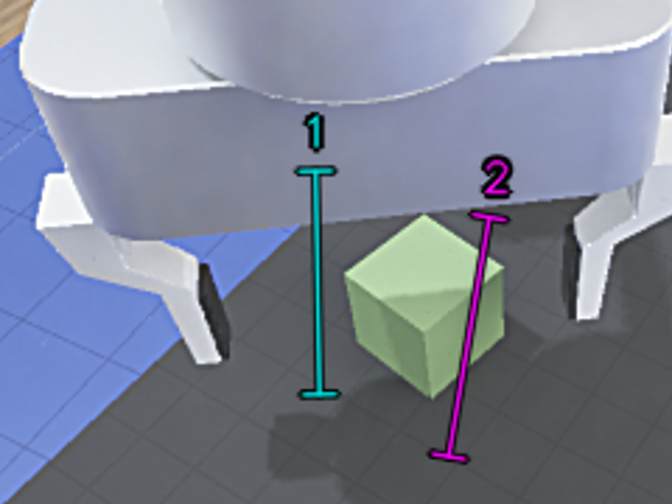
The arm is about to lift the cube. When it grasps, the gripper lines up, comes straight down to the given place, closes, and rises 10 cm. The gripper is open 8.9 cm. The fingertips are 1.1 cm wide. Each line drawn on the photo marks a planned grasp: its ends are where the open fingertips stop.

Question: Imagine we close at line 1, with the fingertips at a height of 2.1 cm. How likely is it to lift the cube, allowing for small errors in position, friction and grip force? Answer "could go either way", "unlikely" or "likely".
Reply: unlikely
